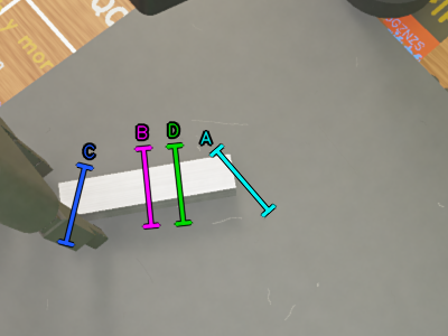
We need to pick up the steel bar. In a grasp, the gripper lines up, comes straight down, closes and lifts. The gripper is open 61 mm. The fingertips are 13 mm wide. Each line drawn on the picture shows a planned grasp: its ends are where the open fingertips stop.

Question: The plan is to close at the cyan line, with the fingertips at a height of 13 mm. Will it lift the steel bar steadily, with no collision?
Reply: No.
